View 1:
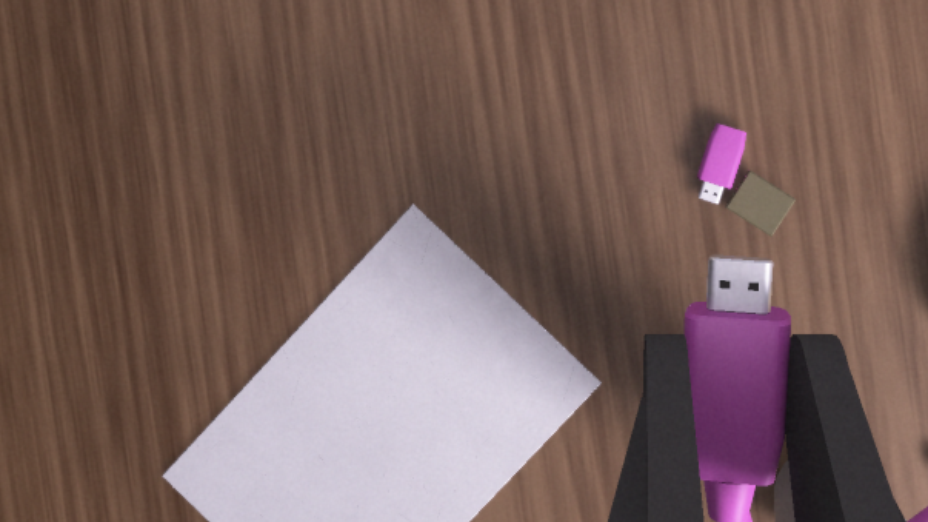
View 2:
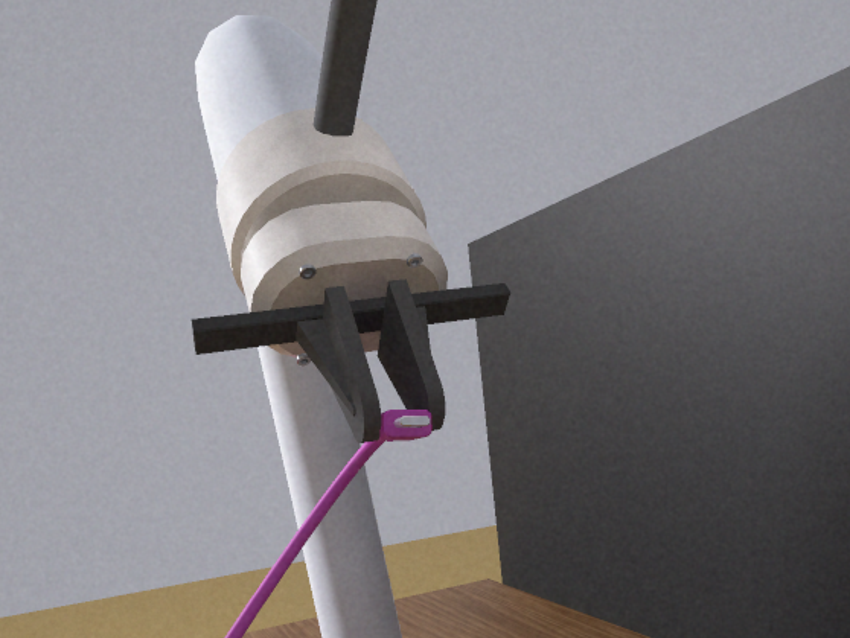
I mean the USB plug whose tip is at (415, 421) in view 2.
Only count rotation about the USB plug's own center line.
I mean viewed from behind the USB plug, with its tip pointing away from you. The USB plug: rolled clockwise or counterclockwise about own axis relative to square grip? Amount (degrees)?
counterclockwise, 9°
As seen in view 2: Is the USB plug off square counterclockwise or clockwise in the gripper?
clockwise
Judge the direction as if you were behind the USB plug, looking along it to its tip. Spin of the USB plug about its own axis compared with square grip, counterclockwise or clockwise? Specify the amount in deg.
counterclockwise, 9°
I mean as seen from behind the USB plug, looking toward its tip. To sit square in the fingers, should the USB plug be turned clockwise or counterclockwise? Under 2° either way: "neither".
clockwise
